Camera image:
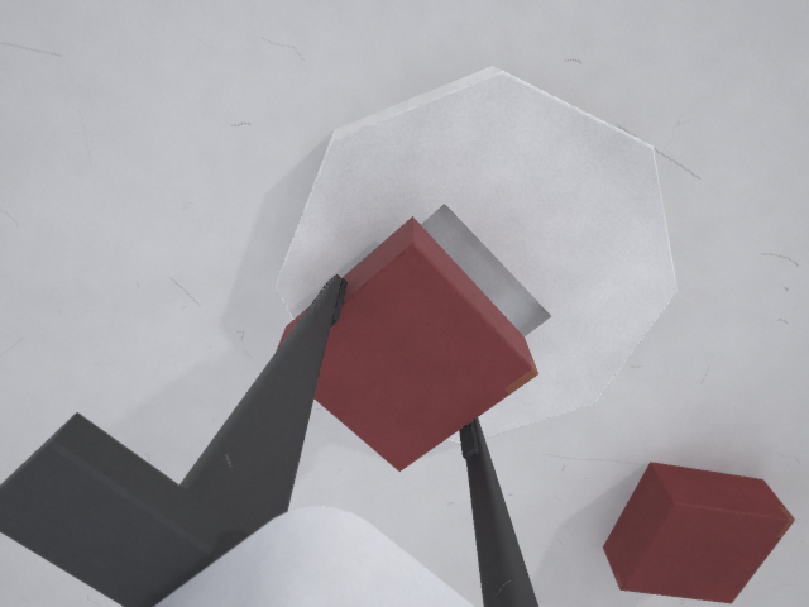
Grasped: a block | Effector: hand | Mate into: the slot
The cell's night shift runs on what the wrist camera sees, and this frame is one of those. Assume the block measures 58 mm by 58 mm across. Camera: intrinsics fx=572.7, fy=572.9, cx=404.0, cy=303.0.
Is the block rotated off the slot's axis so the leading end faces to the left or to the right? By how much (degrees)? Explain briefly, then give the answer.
Leading end at (405, 330)
20 mm back along its center line: (405, 361)
If it were straight, that would be at (408, 363)
The difference has a component of 1.9 px to the left
At about 3.19 px/mm, that's 1.9 / 3.19 = 0.6 mm
Its tail end leans asin(0.6 / 20) = 2° that way, so its leading end points to the right
Answer: Right, 2°
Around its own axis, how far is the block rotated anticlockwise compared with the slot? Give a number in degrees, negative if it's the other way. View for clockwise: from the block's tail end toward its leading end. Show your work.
Across its leading end, its midline runs from (347, 377) to (469, 280)
Matched to the slot, that would run from (348, 378) to (468, 278)
So it's rolled about 1° clockwise
Answer: -1
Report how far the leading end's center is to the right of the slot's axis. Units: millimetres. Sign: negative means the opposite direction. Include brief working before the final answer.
Leading end at (405, 330), slot at (437, 315)
Gap along the axis ≈ 8.6 mm
Pushed straight in, it lands at (404, 318)
Its miss has a component of 32.6 px to the left
Scale that way ≈ 2.8 px/mm
Offset = 32.6 / 2.8 = 11.6 mm
Answer: -11.6
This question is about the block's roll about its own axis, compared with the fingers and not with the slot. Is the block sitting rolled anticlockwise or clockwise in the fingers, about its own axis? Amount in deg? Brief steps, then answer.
Across its leading end, its midline runs from (347, 377) to (469, 280)
Square in the fingers, that would run from (347, 377) to (469, 280)
So it's rolled about 0°
Answer: 0°
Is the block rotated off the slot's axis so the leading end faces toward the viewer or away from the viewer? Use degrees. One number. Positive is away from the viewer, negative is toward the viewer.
+3
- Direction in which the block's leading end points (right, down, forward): [0.00, -0.43, 0.90]
